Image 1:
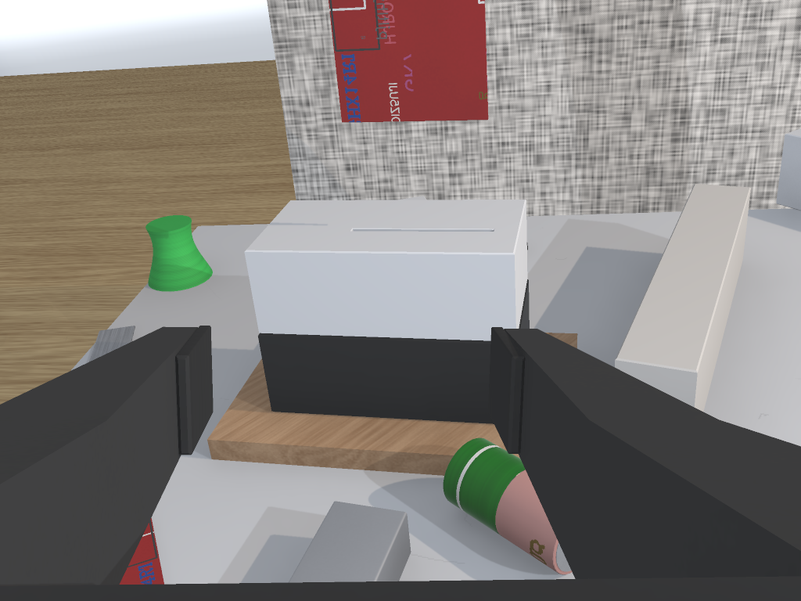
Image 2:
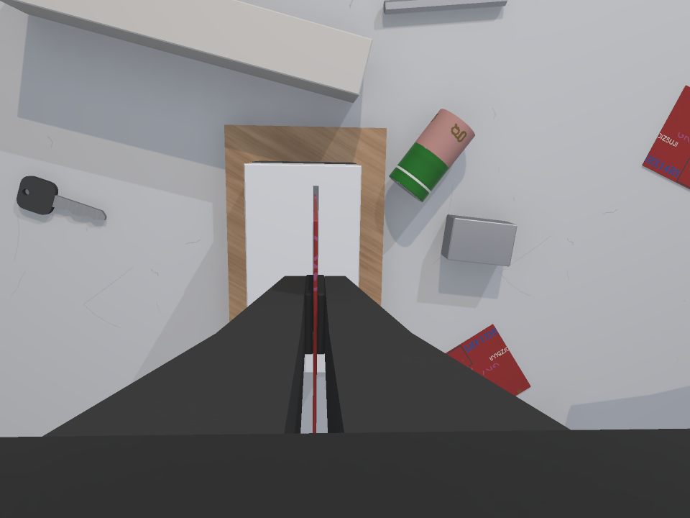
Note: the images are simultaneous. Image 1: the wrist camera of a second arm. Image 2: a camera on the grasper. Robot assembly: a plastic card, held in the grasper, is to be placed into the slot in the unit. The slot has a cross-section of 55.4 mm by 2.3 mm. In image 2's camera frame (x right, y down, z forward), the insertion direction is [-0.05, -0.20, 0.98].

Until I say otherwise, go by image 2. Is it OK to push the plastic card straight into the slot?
Yes. It's lined up and straight, so guide it straight in.
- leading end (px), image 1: [413, 121]
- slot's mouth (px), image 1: [421, 229]
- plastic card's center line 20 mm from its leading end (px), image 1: [409, 65]
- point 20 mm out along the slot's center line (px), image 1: [417, 180]
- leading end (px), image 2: [314, 263]
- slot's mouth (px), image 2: [315, 245]
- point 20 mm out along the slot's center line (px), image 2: [315, 253]
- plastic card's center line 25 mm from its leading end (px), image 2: [314, 277]
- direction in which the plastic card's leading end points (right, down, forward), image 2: [-0.06, -0.19, 0.98]
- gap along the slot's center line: 0.042 m
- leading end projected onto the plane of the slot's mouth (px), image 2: [314, 244]
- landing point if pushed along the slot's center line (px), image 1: [422, 229]
